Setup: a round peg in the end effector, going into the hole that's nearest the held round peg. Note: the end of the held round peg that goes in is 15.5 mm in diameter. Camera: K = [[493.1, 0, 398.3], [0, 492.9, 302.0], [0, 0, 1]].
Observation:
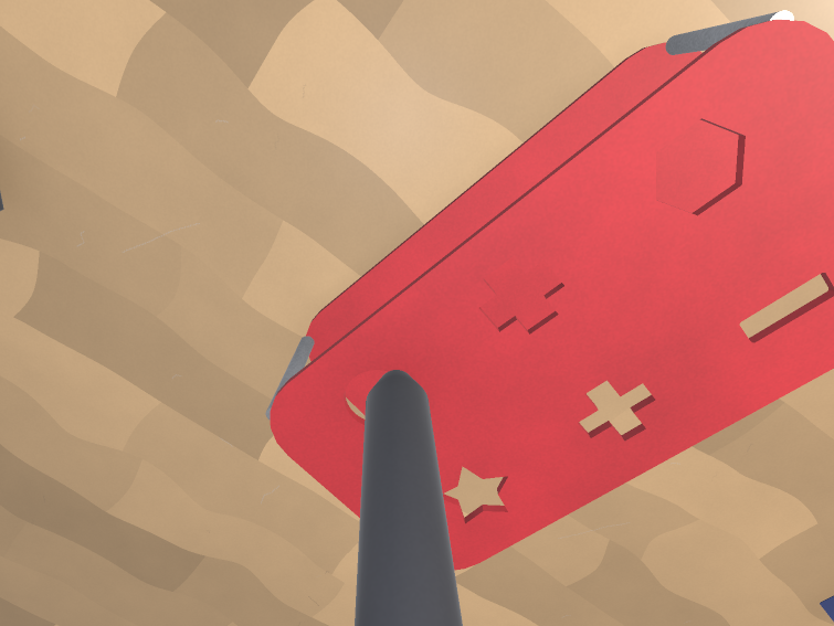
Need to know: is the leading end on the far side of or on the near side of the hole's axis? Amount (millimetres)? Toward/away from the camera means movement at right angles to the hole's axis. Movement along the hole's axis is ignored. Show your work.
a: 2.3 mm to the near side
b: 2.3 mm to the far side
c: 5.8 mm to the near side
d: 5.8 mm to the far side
Leading end at (396, 384), hole at (378, 399)
Gap along the axis ≈ 0.5 mm
Pushed straight in, it lands at (396, 383)
Its miss has a component of 18.6 px to the near side
Scale that way ≈ 3.18 px/mm
Offset = 18.6 / 3.18 = 5.8 mm
So: c
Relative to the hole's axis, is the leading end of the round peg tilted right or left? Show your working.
Leading end at (396, 384)
50 mm back along its center line: (404, 544)
If it were straight, that would be at (383, 543)
The difference has a component of 21.2 px right
At about 5.88 px/mm, that's 21.2 / 5.88 = 3.6 mm
Its back end leans asin(3.6 / 50) = 4° that way, so its leading end points left
So: left
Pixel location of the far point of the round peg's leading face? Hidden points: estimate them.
(394, 397)
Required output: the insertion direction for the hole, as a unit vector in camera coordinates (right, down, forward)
[0.04, -0.39, 0.92]
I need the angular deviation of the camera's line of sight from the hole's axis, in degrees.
34°
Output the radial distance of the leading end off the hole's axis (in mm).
7.2 mm
